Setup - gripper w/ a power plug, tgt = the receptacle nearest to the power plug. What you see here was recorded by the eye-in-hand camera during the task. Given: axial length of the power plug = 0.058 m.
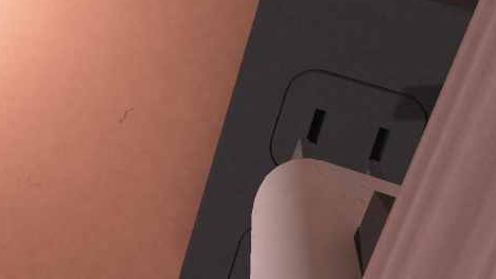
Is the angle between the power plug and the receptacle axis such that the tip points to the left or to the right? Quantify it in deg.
3° left
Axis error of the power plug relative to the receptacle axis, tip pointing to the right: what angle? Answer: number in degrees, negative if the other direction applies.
-3
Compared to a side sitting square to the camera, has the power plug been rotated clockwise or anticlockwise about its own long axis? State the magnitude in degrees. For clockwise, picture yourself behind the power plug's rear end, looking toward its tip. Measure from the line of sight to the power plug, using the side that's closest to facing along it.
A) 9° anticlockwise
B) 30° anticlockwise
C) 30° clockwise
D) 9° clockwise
C
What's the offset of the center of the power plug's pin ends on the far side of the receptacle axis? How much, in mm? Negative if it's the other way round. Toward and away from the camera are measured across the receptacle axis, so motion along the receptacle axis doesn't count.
-2.9
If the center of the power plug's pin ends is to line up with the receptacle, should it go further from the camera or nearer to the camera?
Further
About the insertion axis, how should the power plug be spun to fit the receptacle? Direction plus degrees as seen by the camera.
CCW 3°
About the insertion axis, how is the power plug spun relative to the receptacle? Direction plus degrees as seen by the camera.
CW 3°
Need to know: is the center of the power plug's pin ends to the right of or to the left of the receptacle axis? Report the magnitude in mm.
3.0 mm left
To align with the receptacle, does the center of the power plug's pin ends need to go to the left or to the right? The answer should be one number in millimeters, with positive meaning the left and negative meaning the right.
-3.0
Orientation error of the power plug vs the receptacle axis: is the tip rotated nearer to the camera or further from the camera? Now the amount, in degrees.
2° nearer
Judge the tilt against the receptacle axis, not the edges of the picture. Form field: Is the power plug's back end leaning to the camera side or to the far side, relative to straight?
The back end leans 2° to the far side.
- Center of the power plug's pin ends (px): (333,164)
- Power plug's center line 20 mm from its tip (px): (345,226)
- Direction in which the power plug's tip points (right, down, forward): [0.00, -0.24, 0.97]
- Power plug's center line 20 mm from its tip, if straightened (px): (337,223)
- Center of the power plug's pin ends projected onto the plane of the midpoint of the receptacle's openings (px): (330,122)
